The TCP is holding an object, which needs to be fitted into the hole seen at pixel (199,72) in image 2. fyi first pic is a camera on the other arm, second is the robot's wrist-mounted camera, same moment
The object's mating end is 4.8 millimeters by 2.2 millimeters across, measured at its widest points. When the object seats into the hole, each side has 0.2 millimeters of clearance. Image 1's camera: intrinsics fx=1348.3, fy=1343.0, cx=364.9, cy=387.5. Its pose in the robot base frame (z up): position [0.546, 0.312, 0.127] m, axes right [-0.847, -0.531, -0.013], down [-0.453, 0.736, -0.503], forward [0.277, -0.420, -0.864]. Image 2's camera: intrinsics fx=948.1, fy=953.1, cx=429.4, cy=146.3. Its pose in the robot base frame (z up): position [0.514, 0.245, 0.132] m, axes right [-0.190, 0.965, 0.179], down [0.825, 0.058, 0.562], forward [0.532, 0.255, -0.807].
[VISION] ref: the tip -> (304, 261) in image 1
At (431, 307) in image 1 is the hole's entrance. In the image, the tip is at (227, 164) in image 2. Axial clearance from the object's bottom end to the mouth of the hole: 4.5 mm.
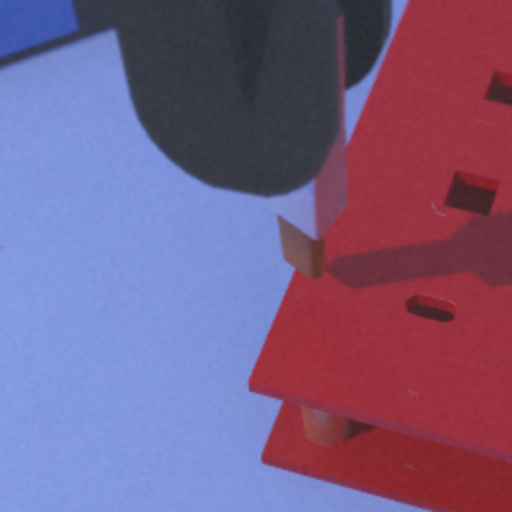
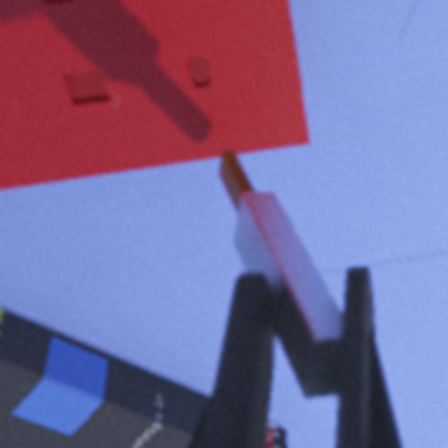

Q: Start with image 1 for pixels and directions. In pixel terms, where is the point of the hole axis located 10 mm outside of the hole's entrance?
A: (434, 247)
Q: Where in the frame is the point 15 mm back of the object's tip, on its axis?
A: (298, 199)
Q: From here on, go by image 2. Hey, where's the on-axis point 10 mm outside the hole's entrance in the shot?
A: (197, 111)
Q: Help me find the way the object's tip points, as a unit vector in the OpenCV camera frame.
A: [-0.40, -0.43, 0.81]
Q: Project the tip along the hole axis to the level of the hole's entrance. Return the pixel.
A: (226, 145)
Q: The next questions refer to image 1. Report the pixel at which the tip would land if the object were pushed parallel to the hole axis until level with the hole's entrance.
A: (306, 288)
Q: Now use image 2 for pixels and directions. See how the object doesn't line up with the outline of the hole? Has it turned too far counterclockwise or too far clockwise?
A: clockwise
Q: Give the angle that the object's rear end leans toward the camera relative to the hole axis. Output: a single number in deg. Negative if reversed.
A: +8
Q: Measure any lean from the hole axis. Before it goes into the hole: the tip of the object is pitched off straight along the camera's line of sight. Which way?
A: Away from the lens
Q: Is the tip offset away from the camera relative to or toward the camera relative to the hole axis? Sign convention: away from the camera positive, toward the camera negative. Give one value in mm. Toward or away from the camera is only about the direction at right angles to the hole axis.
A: +11.9
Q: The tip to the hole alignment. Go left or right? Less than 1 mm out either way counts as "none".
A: left
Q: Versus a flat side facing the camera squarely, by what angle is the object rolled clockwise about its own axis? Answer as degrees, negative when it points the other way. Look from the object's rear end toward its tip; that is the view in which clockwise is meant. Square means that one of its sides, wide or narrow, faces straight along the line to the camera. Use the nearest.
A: +31
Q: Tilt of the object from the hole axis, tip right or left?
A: left
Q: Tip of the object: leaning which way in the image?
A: Left
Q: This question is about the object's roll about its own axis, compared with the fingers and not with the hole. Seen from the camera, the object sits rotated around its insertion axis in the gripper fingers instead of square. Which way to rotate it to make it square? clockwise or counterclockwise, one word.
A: counterclockwise
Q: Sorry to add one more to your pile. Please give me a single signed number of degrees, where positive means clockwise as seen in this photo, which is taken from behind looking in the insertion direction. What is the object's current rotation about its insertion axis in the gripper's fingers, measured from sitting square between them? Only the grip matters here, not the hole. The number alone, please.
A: 17
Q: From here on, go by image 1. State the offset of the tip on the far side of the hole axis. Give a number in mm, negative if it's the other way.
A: +2.5
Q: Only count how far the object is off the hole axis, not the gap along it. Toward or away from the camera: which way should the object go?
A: Toward the camera
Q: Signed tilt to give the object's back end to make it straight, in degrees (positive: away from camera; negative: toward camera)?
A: +15°
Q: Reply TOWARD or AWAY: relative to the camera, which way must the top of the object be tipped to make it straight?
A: AWAY
